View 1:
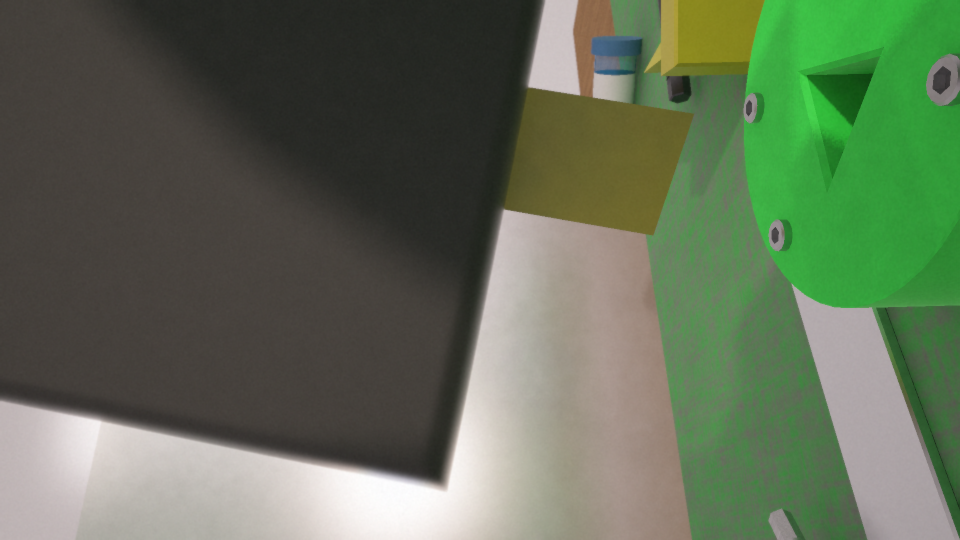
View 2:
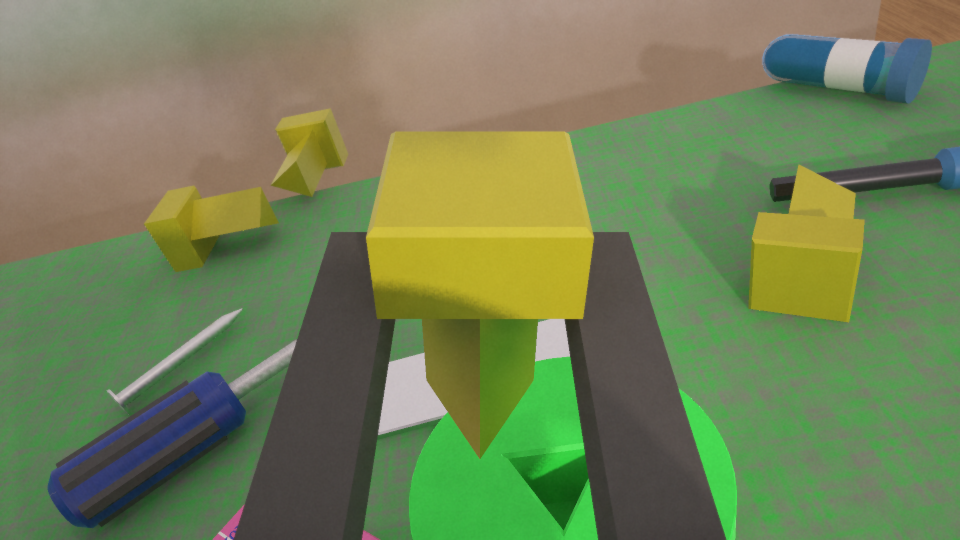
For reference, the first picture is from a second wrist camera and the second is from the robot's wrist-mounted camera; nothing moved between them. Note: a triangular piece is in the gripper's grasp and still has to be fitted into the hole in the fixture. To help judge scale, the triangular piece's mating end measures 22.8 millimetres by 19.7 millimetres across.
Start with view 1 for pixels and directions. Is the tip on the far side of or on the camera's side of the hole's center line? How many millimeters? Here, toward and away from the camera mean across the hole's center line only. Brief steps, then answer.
View 1: tip at [669, 158], hole at [832, 105]
View 2: tip at [479, 404], hole at [557, 474]
Let g be the gap along the axis, d the offset away from view 1's camera, and s the offset downward in view 1
s ≈ 8.4 mm
In view 1 it looks 23.4 mm out along the axis: 0.88 g + 0.48 d - 0.02 s = 23.4
In view 2 it looks -11.9 mm across the axis (right is positive): 0.63 d - 0.78 s = -11.9
Solving: g = 31.4 mm, d = -8.5 mm
=> camera's side, 8.5 mm

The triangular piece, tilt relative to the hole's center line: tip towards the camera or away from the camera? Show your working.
If it were straight, the triangular piece would be seen about 73° from end-on
It's seen about 79° from end-on
Its rear end leans 79 - 73 = 6° away from the camera, so its tip points towards the camera
=> towards

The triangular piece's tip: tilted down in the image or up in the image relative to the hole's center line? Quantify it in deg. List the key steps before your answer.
Tip at [669, 158]
20 mm back along its center line: [552, 139]
If it were straight, that would be at [551, 161]
The difference has a component of 22.1 px up in the image
At about 6.01 px/mm, that's 22.1 / 6.01 = 3.7 mm
Its rear end leans asin(3.7 / 20) = 11° that way, so its tip points down in the image
=> down, 11°
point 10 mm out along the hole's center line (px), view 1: [777, 107]
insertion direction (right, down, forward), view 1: [1.00, -0.03, 0.01]
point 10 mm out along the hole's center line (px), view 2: [550, 448]
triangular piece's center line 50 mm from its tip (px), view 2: [479, 195]
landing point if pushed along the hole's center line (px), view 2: [509, 491]
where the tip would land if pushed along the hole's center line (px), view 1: [856, 154]

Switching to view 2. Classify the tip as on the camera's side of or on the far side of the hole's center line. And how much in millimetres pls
camera's side, 0.6 mm
